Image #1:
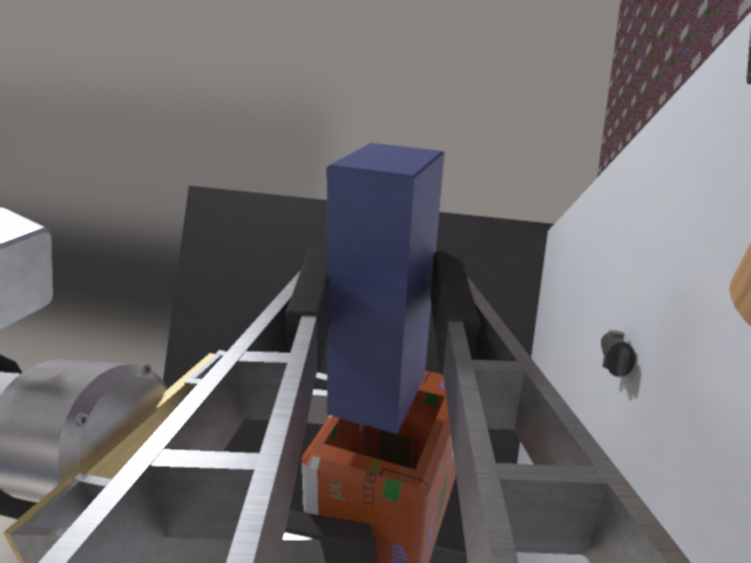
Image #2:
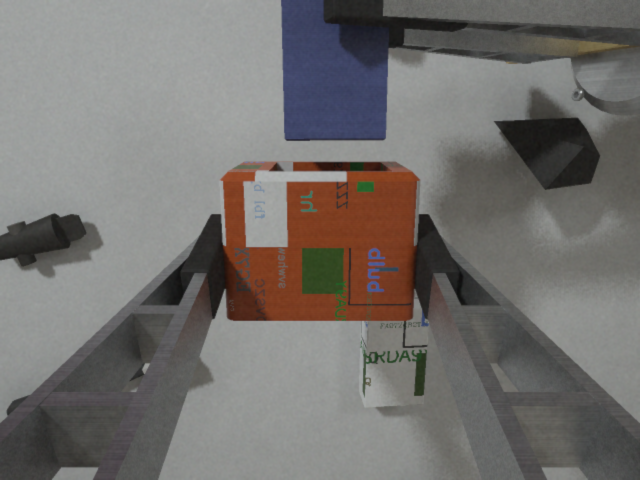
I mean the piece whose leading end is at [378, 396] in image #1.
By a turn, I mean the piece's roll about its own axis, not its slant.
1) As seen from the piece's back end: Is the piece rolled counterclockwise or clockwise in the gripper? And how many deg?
clockwise, 18°

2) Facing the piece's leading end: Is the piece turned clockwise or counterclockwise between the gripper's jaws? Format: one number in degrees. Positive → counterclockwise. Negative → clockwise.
18

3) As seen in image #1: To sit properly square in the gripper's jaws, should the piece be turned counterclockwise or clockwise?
counterclockwise
